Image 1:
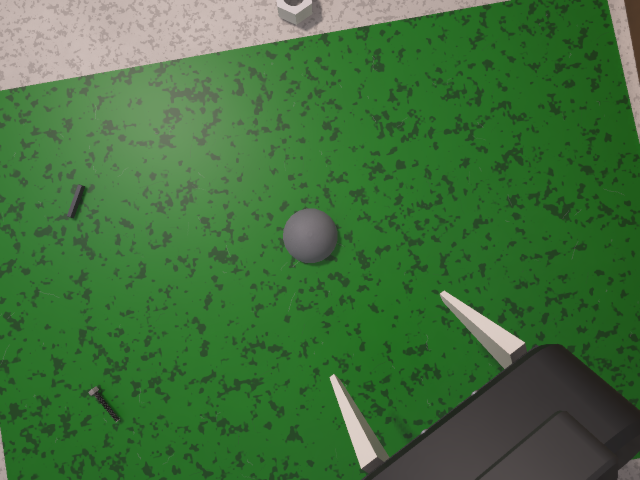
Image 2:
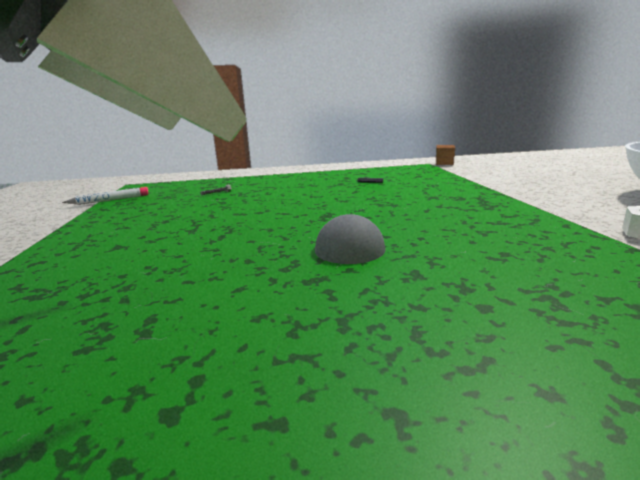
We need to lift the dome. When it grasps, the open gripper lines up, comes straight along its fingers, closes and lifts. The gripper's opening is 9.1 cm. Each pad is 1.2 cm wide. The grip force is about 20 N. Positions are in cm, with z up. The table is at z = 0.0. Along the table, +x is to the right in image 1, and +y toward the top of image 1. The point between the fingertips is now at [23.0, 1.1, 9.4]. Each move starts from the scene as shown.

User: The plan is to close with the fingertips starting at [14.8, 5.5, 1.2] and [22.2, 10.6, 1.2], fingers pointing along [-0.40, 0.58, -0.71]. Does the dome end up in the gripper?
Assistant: No

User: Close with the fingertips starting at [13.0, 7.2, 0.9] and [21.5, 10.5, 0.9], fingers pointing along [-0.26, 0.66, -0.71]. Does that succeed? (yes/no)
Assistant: yes

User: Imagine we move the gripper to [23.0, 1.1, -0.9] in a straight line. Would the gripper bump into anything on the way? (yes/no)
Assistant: yes
